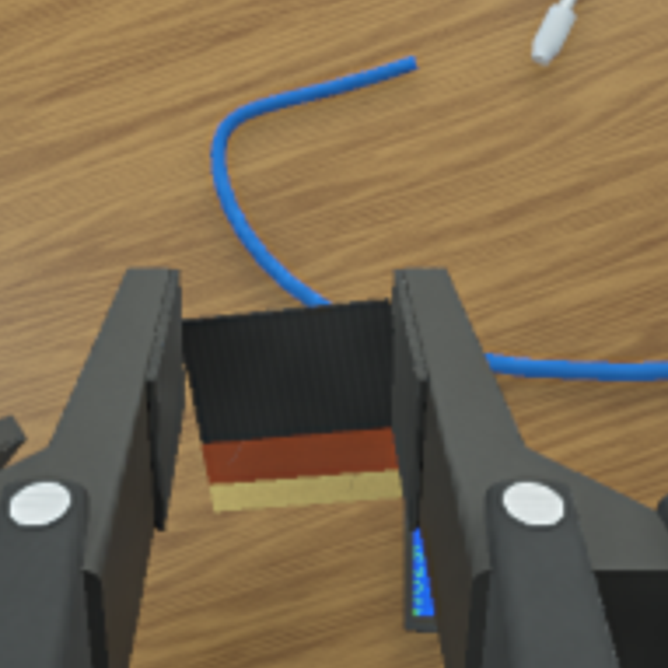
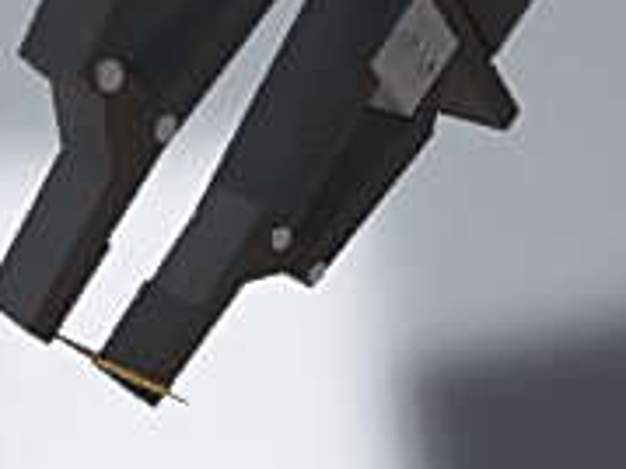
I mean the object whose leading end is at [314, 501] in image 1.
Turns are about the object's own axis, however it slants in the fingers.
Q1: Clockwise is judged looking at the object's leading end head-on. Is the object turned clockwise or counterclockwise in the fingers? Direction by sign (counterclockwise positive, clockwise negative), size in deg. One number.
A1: 5

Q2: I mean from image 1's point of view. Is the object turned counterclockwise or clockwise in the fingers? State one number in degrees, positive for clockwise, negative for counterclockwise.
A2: 5
